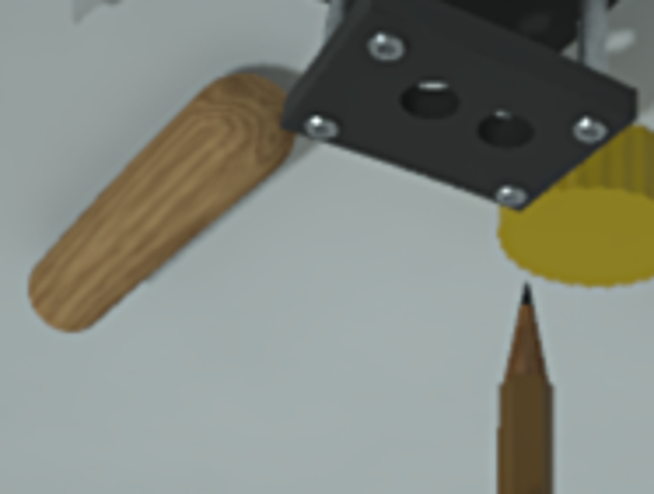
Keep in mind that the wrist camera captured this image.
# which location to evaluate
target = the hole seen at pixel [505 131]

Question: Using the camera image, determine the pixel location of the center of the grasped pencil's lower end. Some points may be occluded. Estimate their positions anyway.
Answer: (526, 283)
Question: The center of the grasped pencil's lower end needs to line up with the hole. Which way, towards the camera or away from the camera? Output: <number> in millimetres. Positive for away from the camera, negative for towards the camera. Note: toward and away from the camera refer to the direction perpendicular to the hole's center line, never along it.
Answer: +3
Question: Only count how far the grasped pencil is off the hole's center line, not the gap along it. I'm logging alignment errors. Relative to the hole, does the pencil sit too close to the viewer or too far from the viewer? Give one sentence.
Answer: It sits too close to the viewer.
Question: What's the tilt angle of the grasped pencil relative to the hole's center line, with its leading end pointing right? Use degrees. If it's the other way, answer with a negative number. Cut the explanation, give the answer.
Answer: -2
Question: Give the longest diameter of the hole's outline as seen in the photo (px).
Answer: 58
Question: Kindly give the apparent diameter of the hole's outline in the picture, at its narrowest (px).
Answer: 34
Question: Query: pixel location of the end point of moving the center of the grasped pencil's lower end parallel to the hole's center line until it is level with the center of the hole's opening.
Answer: (535, 122)
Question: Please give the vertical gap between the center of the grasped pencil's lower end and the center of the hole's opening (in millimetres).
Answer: 31
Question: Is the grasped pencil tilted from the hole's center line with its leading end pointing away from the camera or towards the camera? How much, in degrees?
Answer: 0°
